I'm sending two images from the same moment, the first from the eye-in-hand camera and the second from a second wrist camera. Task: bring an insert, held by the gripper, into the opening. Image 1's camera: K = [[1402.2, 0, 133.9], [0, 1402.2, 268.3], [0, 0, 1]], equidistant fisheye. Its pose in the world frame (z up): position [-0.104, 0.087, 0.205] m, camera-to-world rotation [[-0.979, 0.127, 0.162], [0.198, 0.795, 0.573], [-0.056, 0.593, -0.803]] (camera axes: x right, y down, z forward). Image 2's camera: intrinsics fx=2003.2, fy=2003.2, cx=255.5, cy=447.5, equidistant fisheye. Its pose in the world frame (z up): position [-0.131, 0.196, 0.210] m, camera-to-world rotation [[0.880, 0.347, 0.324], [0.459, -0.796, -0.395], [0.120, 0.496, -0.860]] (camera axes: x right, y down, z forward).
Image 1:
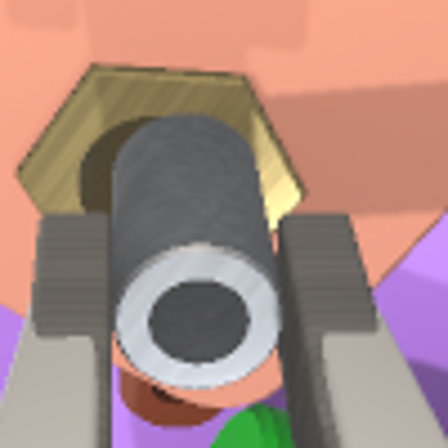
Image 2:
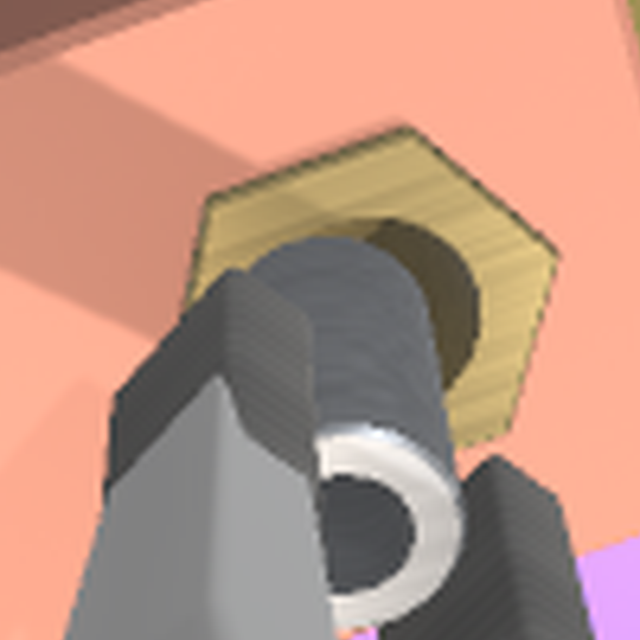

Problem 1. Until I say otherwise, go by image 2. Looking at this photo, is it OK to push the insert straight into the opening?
Not yet. Swing the insert's back end 6° to the right, pivoting on its tip. Shift the insert 2.5 mm to the right and 1.1 mm further from the camera. Then guide it straight in.

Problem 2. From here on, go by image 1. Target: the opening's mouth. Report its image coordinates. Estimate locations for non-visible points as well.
(160, 187)

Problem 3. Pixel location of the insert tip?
(185, 179)

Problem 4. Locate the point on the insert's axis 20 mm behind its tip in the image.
(196, 299)

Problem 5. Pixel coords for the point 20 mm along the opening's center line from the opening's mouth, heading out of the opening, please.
(150, 324)

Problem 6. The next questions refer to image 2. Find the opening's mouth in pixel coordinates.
(365, 325)

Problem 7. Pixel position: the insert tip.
(325, 330)

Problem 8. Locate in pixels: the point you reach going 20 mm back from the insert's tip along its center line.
(340, 501)

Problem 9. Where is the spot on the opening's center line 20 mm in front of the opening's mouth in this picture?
(426, 485)

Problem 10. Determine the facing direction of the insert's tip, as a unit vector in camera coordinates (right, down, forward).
[-0.01, -0.52, 0.85]

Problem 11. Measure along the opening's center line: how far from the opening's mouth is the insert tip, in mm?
0.9 mm

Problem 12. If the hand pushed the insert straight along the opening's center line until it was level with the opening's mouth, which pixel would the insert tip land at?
(323, 324)

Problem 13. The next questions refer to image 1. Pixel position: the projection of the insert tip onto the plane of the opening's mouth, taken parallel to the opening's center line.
(185, 174)
